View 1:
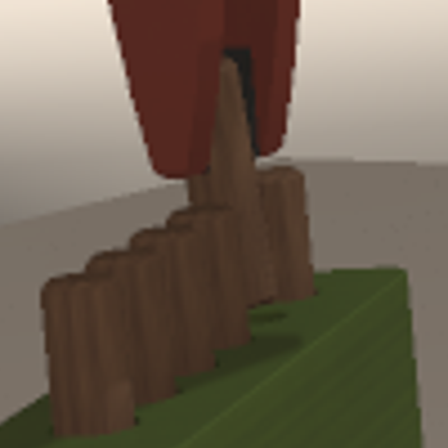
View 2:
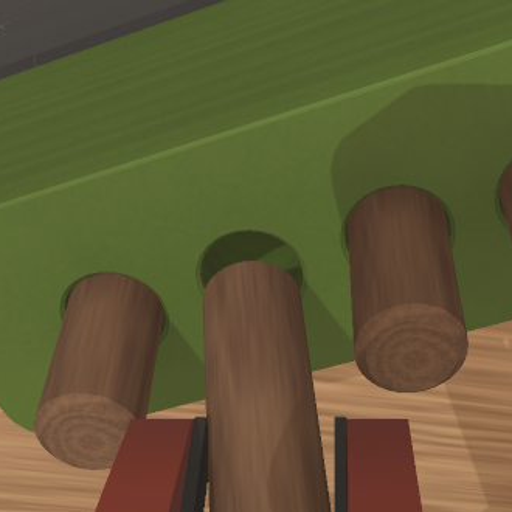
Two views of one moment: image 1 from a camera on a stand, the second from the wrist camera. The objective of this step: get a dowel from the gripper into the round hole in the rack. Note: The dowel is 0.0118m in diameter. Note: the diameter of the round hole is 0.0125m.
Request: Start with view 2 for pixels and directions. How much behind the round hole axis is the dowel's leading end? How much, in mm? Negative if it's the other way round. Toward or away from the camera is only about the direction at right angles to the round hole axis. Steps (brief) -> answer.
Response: View 2: leading end at (251, 295), round hole at (251, 278)
View 1: leading end at (243, 304), round hole at (248, 318)
Let g be the gap along the axis, d the offset away from view 2's camera, and s the offset to the right in view 2
s ≈ 0.1 mm
In view 2 it looks 2.0 mm out along the axis: 0.58 g + 0.82 d = 2.0
In view 1 it looks 2.4 mm out along the axis: 0.98 g + 0.13 d - 0.14 s = 2.4
Solving: g = 2.4 mm, d = 0.8 mm
=> 0.8
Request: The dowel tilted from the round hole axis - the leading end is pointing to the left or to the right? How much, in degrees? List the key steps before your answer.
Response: Leading end at (251, 295)
30 mm back along its center line: (267, 481)
If it were straight, that would be at (238, 477)
The difference has a component of 29.2 px to the right
At about 10.1 px/mm, that's 29.2 / 10.1 = 2.9 mm
Its tail end leans asin(2.9 / 30) = 6° that way, so its leading end points to the left
=> 6° left
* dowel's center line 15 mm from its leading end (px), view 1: (228, 218)
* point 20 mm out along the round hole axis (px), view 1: (237, 201)
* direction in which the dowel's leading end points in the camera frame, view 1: [0.15, 0.98, 0.15]
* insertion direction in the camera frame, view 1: [0.08, 0.99, 0.08]
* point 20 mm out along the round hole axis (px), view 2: (244, 387)
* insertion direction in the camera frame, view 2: [-0.02, -0.72, 0.69]
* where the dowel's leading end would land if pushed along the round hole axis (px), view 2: (252, 283)
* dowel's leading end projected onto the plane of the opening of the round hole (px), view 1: (245, 318)
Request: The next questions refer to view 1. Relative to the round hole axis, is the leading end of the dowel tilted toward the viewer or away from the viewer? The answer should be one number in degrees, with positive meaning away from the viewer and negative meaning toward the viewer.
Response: 3
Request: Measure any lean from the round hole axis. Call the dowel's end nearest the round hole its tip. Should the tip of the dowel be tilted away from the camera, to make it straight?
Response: No
